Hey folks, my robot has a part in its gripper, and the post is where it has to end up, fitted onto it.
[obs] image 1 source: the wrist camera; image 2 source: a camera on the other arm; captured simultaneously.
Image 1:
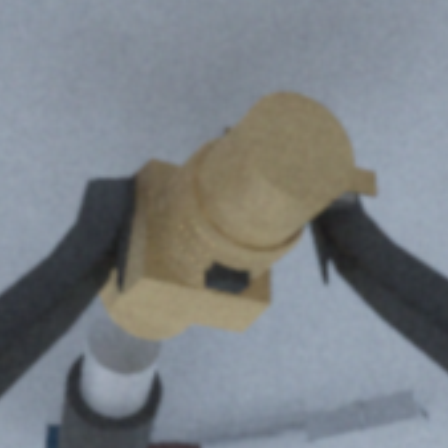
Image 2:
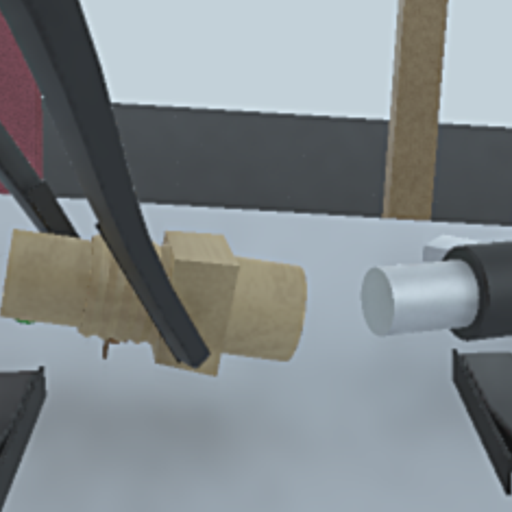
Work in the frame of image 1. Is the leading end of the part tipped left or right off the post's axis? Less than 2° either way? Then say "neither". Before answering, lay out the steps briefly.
Leading end at (149, 288)
50 mm back along its center line: (284, 161)
If it were straight, that would be at (198, 95)
The difference has a component of 99.2 px right
At about 7.47 px/mm, that's 99.2 / 7.47 = 13.3 mm
Its rear end leans asin(13.3 / 50) = 15° that way, so its leading end points left
=> Left
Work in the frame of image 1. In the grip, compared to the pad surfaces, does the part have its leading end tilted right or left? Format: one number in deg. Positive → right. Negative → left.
-26
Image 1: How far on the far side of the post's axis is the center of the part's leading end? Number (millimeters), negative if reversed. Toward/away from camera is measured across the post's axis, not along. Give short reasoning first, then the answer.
Image 1: leading end at (149, 288), post at (124, 342)
Image 2: leading end at (293, 313), post at (377, 301)
Let g be the gap along the axis, d the offset away from image 1's camera, and s the offset to the right in image 1
s ≈ 2.1 mm
In image 1 it looks 10.0 mm out along the axis: 0.48 g + 0.88 d - 0.01 s = 10.0
In image 2 it looks 16.4 mm out along the axis: 0.88 g + 0.24 d + 0.41 s = 16.4
Solving: g = 17.1 mm, d = 2.1 mm
=> +2.1
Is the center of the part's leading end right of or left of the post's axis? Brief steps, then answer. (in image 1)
Leading end at (149, 288), post at (124, 342)
Gap along the axis ≈ 17.0 mm
Pushed straight on, it lands at (137, 335)
Its miss has a component of 11.3 px right
Scale that way ≈ 5.36 px/mm
Offset = 11.3 / 5.36 = 2.1 mm
=> Right
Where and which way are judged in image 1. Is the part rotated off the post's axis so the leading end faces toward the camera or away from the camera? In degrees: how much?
7° away
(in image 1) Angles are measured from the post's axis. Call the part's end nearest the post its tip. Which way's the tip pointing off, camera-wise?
Away from the camera.
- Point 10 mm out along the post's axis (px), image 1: (130, 315)
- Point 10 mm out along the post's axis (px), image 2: (332, 306)
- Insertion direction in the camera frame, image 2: [0.89, -0.07, 0.44]
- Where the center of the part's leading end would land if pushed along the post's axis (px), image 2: (370, 306)
